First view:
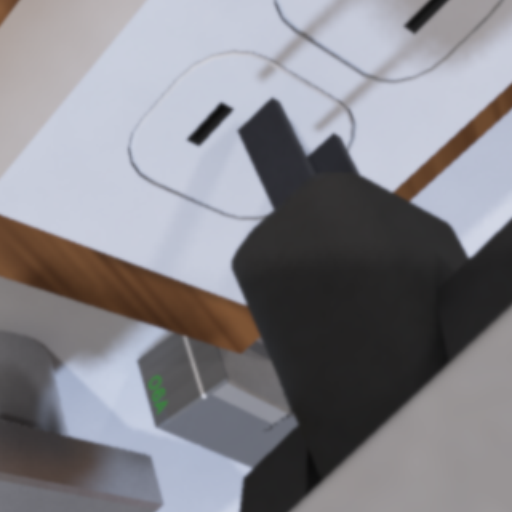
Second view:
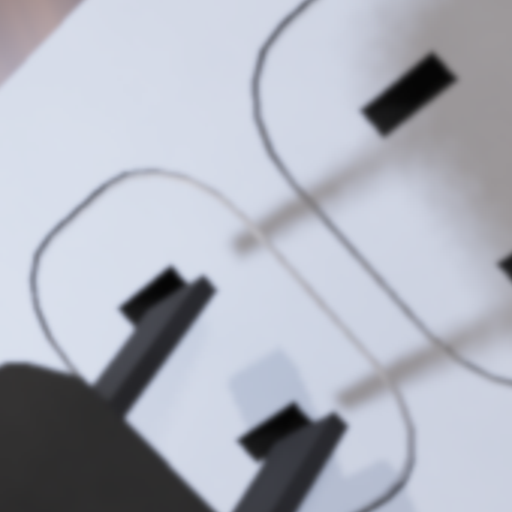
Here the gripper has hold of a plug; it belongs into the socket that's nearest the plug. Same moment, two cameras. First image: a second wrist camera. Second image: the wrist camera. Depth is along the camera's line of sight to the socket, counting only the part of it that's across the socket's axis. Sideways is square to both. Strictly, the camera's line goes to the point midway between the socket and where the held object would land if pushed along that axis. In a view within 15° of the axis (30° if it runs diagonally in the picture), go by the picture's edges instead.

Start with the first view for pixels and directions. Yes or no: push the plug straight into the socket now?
No. Swing the plug's tail end 3° to the left and 5° toward the viewer, pivoting on its tip. Roll it 3° anticlockwise, as seen from its tail end. Move the plug 5.8 mm to the left and 2.5 mm away from the viewer. Then slide it straight in.
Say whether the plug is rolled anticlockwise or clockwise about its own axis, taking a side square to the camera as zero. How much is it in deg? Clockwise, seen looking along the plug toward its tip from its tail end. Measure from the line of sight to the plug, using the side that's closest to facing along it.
anticlockwise, 24°
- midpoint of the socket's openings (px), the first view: [245, 143]
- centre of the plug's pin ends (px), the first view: [289, 131]
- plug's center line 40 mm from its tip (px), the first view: [414, 386]
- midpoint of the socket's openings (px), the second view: [214, 365]
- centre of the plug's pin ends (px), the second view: [250, 364]
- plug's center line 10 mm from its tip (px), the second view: [185, 459]
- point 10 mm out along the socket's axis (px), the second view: [141, 445]
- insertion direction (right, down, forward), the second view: [0.54, -0.50, 0.68]
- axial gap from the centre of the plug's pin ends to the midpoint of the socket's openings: 3.5 mm
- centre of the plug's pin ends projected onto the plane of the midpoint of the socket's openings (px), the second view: [274, 337]
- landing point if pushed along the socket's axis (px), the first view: [281, 113]
